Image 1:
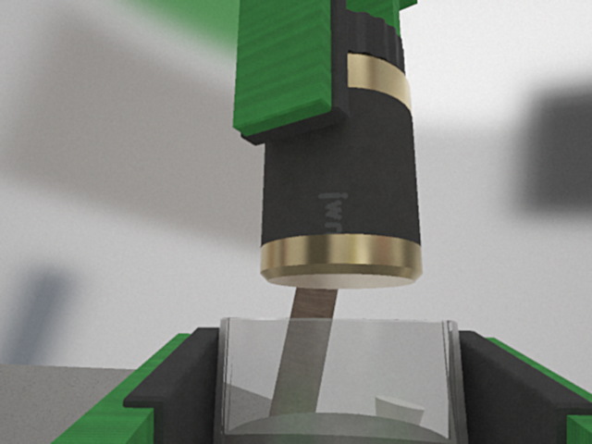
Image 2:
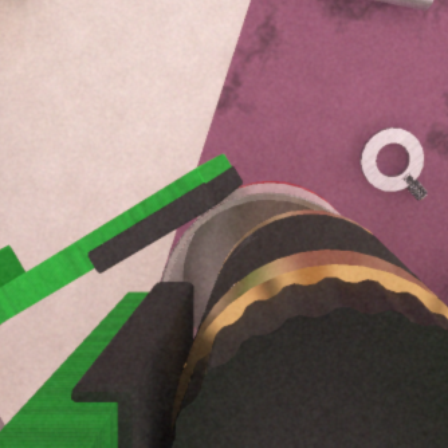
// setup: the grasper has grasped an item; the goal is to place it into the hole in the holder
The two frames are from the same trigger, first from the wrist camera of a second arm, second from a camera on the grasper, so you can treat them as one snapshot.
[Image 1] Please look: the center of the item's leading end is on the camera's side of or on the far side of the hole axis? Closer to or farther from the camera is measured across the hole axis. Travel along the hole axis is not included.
Far side
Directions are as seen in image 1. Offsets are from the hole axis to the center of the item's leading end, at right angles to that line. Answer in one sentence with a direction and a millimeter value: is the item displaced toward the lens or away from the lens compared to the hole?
It is displaced 9.0 mm away from the lens.
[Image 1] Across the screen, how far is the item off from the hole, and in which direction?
1.2 mm to the right
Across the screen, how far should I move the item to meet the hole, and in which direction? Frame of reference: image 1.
1.2 mm to the left
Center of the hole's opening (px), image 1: (335, 319)
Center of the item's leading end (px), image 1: (339, 282)
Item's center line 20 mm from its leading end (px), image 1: (338, 208)
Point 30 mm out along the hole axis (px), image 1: (333, 195)
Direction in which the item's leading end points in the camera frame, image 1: [-0.02, 0.97, -0.25]
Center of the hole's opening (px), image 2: (269, 304)
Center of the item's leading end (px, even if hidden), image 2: (308, 303)
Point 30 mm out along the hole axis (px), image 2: (268, 353)
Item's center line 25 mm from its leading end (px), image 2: (318, 346)
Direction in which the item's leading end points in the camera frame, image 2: [0.00, 0.01, 1.00]
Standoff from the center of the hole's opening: 0.0091 m
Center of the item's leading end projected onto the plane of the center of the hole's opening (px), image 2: (306, 291)
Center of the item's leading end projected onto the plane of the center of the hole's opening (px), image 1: (340, 319)
